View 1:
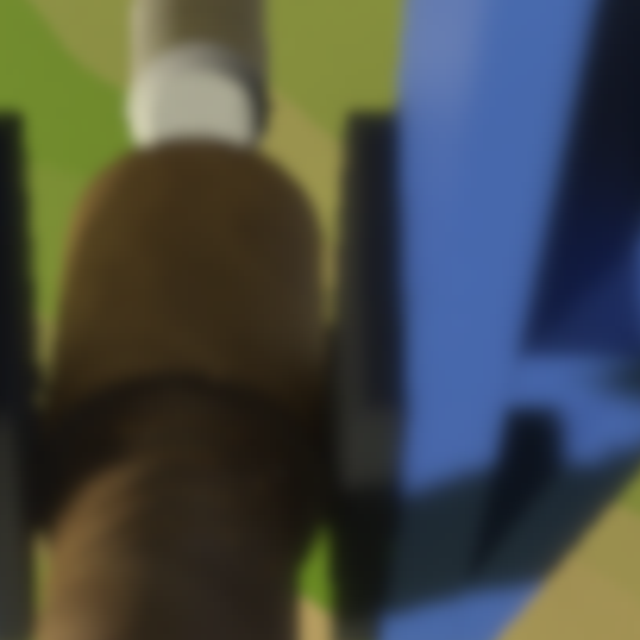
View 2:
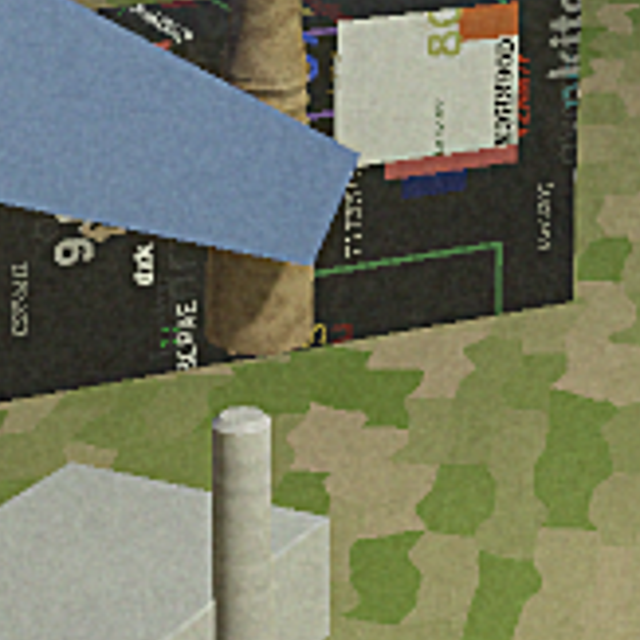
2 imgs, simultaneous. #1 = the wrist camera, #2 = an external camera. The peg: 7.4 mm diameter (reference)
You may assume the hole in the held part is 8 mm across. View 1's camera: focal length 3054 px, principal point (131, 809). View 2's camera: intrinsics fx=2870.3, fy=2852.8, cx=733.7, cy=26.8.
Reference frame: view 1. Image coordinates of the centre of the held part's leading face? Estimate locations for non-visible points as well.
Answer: (196, 253)
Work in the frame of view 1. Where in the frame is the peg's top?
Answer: (200, 120)
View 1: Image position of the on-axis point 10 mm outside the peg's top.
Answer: (201, 207)
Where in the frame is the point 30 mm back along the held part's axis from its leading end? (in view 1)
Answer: (173, 586)
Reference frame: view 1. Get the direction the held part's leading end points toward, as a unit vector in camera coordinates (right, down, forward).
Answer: [0.05, -0.61, 0.79]
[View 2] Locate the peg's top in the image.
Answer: (241, 414)
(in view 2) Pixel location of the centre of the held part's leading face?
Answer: (259, 336)
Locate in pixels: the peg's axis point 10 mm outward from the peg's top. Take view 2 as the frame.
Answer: (241, 340)
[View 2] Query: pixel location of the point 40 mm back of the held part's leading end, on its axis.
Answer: (264, 30)
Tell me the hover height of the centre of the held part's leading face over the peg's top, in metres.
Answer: 0.0102 m
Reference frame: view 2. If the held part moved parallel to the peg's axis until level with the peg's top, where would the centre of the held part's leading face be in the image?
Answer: (259, 411)
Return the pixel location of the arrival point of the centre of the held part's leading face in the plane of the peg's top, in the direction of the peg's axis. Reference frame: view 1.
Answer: (195, 163)
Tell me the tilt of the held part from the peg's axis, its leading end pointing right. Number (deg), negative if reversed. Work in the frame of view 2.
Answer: -1
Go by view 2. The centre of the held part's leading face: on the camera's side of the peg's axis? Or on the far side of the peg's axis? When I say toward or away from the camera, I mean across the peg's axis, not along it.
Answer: far side
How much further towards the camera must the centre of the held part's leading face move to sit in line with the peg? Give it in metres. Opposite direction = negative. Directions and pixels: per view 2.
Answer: 0.0010
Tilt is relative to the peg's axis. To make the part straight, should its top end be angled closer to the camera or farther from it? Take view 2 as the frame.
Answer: It should be angled farther from the camera.
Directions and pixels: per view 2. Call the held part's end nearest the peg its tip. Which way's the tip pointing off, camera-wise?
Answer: Away from the camera.
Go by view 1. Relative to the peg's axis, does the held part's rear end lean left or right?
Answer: left
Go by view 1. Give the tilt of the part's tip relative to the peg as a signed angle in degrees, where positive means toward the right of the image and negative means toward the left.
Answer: +2°
